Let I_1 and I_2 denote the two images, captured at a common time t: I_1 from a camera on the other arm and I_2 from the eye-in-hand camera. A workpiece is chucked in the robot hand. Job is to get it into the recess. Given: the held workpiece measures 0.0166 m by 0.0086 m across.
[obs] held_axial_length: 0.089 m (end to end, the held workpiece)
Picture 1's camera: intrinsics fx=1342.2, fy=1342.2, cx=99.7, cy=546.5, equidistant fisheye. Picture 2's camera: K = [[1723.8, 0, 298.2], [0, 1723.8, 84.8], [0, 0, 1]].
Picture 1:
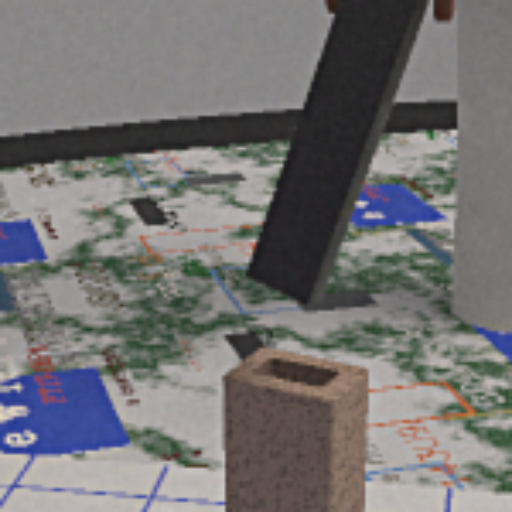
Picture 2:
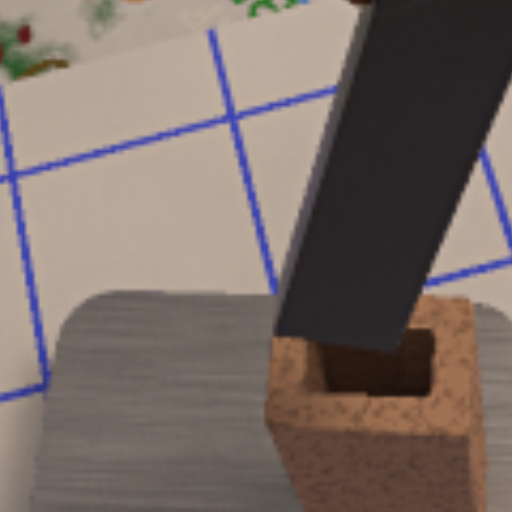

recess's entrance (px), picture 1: [296, 372]
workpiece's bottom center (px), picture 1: [282, 288]
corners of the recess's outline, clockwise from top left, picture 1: [250, 372], [271, 357], [341, 371], [321, 387]
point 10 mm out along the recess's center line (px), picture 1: [296, 332]
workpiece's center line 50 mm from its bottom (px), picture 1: [355, 83]
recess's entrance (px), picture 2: [369, 360]
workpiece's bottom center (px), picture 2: [336, 317]
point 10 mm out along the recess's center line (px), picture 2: [362, 335]
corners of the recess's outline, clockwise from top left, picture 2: [308, 323], [435, 328], [431, 398], [302, 392]
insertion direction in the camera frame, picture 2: [0.12, 0.49, 0.86]
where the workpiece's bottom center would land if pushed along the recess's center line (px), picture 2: [351, 372]
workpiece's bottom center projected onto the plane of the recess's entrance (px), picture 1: [283, 372]

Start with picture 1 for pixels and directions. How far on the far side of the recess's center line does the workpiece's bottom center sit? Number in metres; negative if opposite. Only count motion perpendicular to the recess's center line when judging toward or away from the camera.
-0.001

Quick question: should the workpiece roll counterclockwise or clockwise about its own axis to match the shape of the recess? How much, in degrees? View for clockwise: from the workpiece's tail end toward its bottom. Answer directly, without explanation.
clockwise, 1.3 degrees

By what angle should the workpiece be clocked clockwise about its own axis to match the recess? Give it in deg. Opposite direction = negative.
1.3

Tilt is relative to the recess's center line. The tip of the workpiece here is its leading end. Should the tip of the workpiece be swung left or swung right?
It should be swung right.

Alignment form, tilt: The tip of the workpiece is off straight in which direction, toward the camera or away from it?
The tip is off straight by 2.7° toward the camera.
